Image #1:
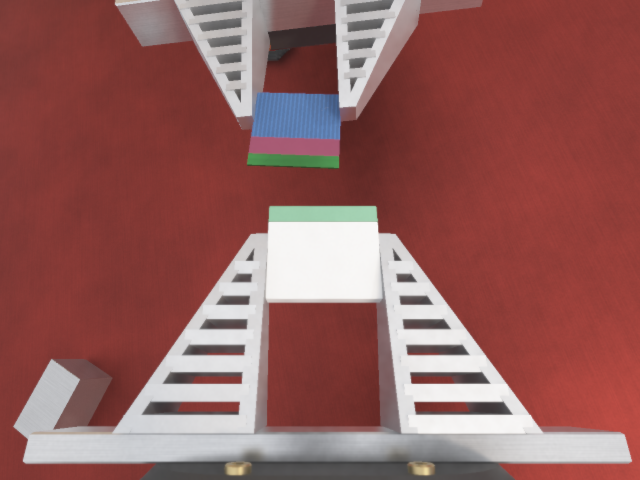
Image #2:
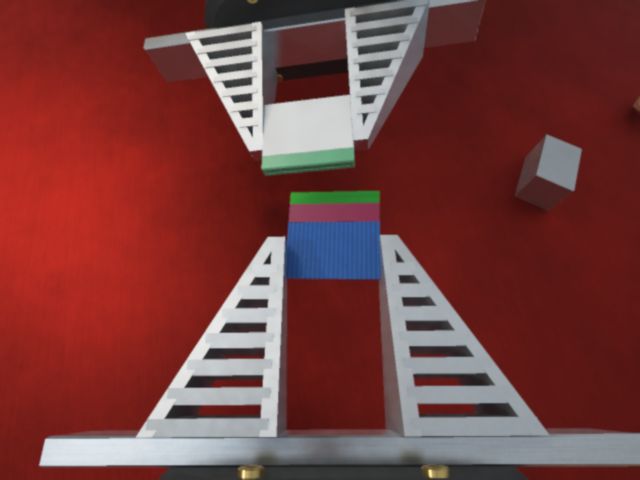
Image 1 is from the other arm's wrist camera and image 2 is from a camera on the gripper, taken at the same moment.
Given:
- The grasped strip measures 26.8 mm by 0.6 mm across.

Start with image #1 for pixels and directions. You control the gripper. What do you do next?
Tilt the grasped strip's back end 3° to the left, pivoting on its leading end. Shift the grasped strip 8.7 mm to the right and 3.7 mm away from the viewer. Then slide it straight in.
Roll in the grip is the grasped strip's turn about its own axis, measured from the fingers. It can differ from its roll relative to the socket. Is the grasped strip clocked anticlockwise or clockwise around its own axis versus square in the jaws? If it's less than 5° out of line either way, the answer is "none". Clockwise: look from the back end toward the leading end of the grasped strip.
anticlockwise
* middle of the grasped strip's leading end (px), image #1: (292, 166)
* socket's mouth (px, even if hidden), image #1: (322, 208)
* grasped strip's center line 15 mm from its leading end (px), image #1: (296, 125)
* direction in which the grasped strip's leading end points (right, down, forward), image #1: [-0.06, 0.92, -0.39]
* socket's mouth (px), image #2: (308, 168)
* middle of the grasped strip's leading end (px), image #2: (334, 192)
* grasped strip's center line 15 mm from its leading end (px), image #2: (333, 237)
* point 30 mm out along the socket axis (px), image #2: (308, 254)
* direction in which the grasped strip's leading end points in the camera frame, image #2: [0.05, -0.93, 0.38]
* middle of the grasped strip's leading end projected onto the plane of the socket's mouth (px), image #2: (333, 159)
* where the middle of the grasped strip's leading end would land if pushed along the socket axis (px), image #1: (291, 202)
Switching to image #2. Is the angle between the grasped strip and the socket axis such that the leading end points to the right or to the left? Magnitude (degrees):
right, 3°
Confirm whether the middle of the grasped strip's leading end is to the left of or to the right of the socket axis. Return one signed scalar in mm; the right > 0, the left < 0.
8.2
